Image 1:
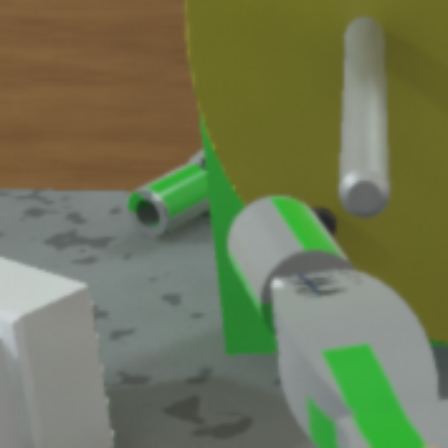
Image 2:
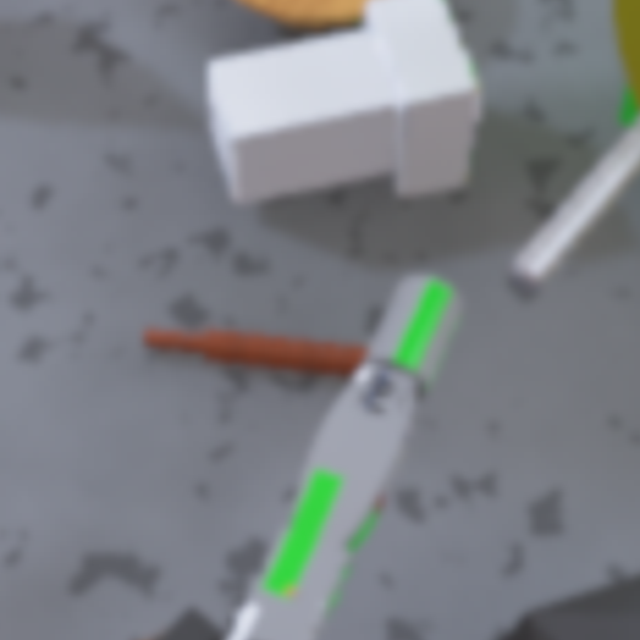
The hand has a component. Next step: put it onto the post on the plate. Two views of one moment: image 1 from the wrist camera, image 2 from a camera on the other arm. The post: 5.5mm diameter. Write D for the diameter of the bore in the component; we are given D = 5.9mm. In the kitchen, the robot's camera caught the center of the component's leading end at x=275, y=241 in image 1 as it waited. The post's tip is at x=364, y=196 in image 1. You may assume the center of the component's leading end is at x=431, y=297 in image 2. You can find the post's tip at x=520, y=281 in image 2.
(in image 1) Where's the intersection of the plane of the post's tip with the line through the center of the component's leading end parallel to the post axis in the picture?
x=279, y=209

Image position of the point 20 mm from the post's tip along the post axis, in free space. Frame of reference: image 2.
x=441, y=372

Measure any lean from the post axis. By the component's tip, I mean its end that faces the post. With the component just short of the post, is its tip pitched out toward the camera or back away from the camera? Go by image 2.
Back away from the camera

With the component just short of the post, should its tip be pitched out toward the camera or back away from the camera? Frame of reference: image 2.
Out toward the camera

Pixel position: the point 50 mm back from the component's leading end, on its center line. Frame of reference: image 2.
x=303, y=575

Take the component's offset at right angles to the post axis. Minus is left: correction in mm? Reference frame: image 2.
8.4 mm

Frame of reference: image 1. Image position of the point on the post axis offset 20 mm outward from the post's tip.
x=364, y=269

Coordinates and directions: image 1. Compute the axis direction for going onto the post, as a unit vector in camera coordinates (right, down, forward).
[-0.07, -0.52, 0.85]

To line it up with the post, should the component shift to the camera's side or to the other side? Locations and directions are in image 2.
the camera's side

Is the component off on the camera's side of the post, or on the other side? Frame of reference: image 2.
the other side

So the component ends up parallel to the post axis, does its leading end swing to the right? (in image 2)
yes

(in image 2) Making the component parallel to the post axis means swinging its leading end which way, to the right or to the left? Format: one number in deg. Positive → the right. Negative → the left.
14

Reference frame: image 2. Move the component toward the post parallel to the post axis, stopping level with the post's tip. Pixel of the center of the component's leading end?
x=467, y=256

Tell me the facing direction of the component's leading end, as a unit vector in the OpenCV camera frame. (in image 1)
[-0.33, -0.48, 0.81]

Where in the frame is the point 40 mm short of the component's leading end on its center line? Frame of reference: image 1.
x=380, y=407
